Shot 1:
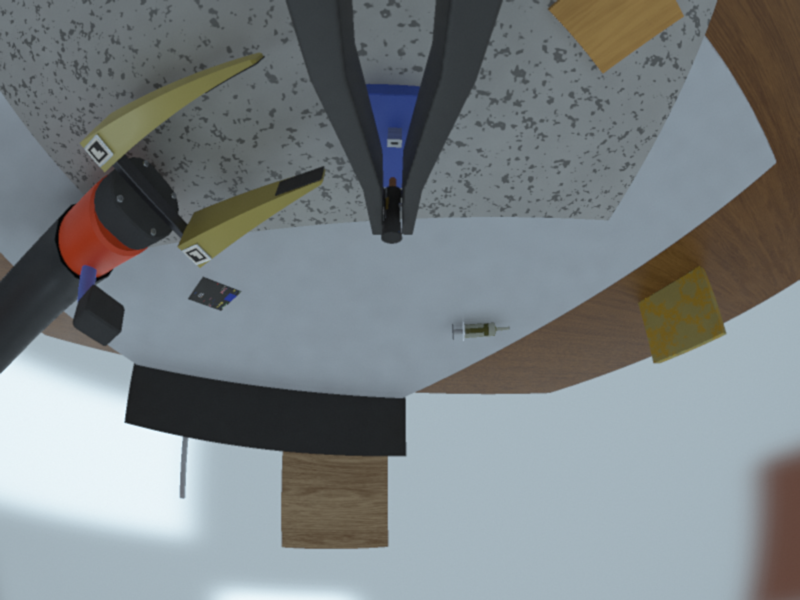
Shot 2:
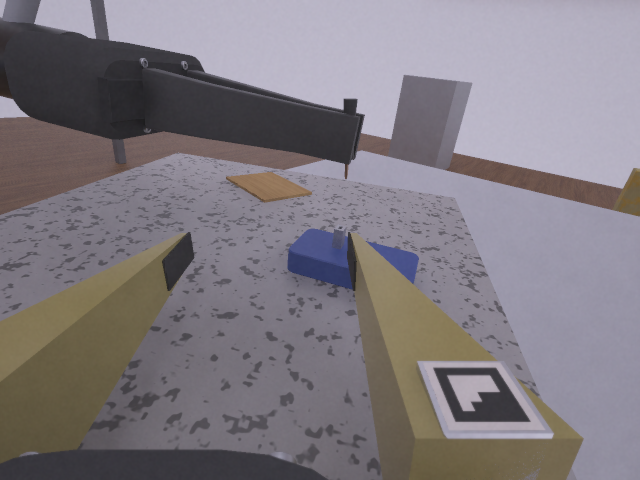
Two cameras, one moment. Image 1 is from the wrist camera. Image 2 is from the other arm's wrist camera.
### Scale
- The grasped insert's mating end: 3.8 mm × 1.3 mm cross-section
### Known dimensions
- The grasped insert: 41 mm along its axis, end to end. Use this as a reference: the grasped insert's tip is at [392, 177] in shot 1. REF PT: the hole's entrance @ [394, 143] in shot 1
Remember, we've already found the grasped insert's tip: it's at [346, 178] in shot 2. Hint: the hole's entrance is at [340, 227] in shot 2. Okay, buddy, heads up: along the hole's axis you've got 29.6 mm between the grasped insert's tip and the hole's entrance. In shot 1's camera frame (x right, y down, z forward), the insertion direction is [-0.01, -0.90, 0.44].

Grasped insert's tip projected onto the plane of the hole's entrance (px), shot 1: [393, 142]
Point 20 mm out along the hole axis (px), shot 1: [394, 166]
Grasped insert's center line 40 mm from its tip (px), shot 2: [350, 100]
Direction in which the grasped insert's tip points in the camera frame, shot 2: [-0.02, 0.90, 0.44]
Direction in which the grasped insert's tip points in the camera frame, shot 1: [0.00, -0.86, 0.52]

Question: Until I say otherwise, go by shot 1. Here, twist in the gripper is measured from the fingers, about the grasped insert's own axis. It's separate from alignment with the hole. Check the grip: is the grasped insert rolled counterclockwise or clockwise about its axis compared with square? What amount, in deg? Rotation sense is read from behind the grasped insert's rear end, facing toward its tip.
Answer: Unclear from this view: probably between 9 deg clockwise and 29 deg counterclockwise. I'd look again from closer, or from another side.
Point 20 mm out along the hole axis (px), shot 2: [345, 195]

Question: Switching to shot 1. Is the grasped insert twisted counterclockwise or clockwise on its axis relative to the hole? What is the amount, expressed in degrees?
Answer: Hard to tell from this view: somewhere between 20 deg clockwise and 18 deg counterclockwise. A closer look or another angle would help.
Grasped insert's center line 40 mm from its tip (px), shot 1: [391, 237]

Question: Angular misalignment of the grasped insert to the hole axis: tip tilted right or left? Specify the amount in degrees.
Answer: 0 deg
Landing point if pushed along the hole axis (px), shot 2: [338, 227]

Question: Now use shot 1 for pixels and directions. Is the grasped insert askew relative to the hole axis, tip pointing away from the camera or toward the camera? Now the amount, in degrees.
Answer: Away, 5 deg
